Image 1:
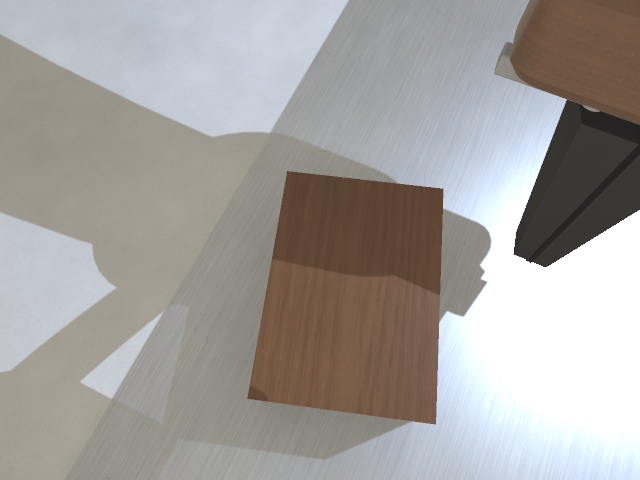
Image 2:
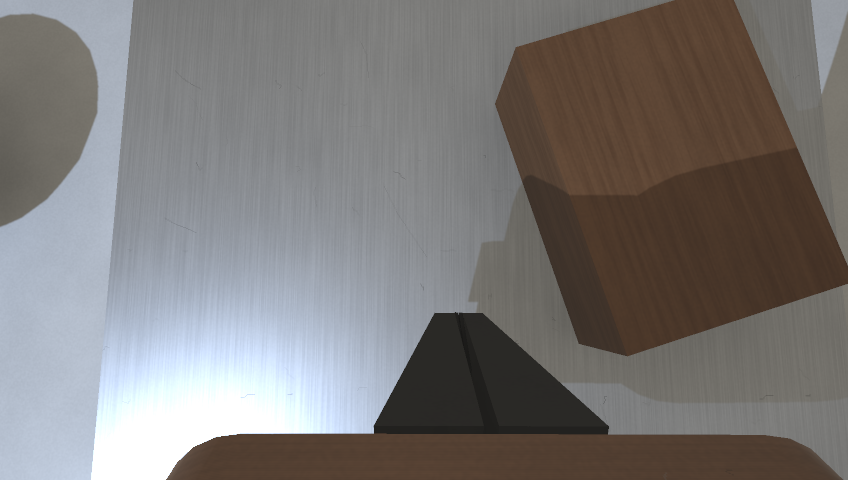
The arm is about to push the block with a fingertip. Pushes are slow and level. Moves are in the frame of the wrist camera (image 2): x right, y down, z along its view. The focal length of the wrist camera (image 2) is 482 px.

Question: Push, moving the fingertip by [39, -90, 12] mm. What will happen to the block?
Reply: It slides, and turns clockwise by about 30° (seen from above).

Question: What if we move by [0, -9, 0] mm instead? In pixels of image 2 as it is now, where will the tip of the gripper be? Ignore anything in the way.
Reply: [457, 303]

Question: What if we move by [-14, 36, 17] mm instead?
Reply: [410, 438]

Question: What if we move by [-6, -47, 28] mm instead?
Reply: [433, 178]

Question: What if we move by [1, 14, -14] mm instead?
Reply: [466, 403]
